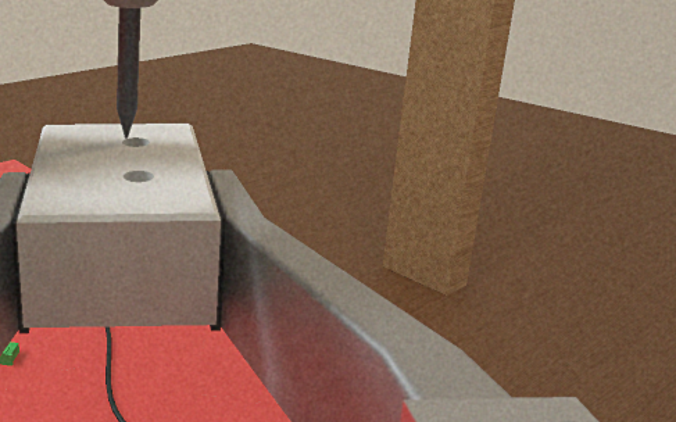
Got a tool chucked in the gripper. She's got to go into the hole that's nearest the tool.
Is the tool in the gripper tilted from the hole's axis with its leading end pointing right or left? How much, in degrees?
2 degrees left
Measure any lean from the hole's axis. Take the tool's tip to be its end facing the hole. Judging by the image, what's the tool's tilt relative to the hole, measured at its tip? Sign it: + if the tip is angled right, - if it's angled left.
-2°
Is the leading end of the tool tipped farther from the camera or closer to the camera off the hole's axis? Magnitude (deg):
1 degree farther
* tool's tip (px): (126, 138)
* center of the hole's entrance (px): (135, 142)
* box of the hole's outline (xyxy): [122, 137, 149, 146]
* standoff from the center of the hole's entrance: 0.08 cm
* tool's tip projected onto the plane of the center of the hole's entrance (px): (126, 142)
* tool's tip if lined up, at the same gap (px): (135, 138)
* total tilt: 2 degrees
